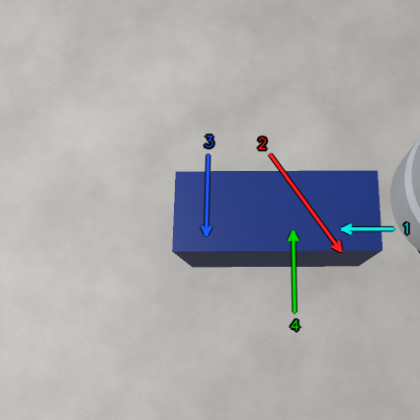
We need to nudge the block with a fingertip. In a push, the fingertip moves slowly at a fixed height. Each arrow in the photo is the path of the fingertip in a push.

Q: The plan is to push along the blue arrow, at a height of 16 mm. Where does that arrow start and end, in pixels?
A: From (208, 155) to (206, 234)

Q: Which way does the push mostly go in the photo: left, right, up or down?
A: down

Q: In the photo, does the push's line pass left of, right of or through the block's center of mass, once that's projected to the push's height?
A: Left of it

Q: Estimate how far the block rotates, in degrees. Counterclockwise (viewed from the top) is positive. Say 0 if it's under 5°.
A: 40
